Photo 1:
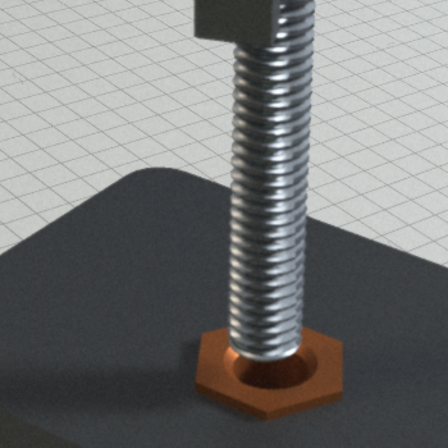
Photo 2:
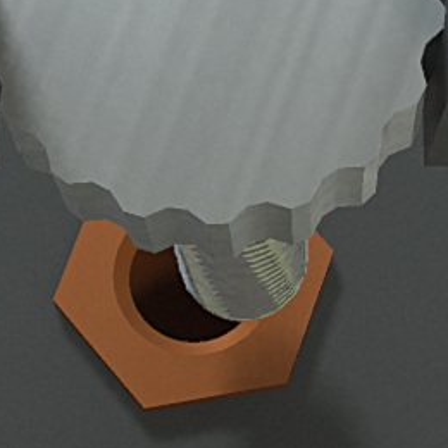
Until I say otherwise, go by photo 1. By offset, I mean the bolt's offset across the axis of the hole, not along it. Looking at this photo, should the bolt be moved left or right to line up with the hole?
It should be moved right.
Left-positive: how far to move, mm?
-1.2 mm
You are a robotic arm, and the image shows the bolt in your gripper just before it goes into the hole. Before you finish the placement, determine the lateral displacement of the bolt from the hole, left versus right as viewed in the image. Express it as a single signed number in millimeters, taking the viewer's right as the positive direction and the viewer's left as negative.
-1.2 mm
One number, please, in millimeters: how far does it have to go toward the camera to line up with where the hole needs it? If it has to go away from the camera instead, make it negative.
-4.5 mm
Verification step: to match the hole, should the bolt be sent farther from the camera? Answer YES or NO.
YES
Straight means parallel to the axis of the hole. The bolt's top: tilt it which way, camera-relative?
Toward the camera.
